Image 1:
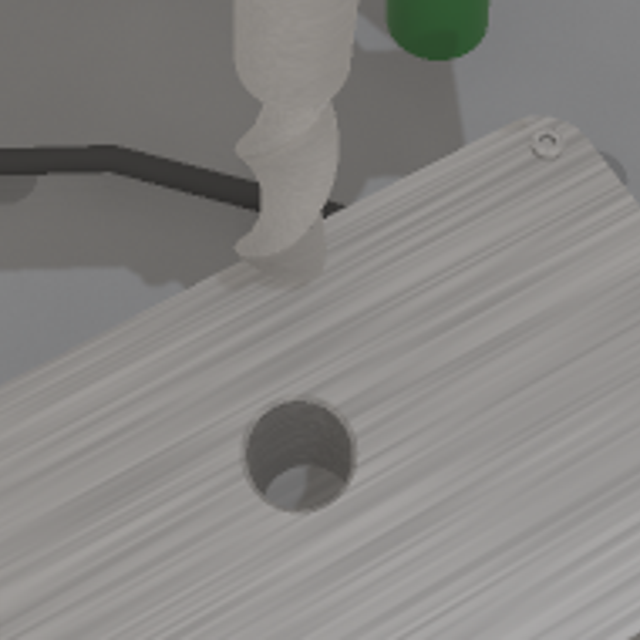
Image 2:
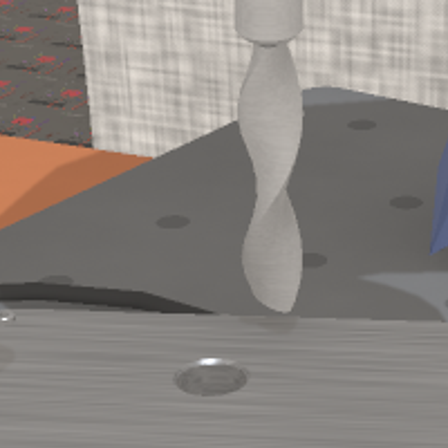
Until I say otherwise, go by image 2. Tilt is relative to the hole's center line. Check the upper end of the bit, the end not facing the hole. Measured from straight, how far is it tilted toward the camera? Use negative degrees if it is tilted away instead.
7°
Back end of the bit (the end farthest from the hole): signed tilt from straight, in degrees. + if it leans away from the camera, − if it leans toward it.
-7°
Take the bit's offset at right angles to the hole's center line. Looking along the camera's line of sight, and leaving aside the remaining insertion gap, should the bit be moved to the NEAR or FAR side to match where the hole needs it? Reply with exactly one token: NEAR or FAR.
NEAR
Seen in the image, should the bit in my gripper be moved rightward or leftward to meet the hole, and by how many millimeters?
Leftward, 12.4 mm
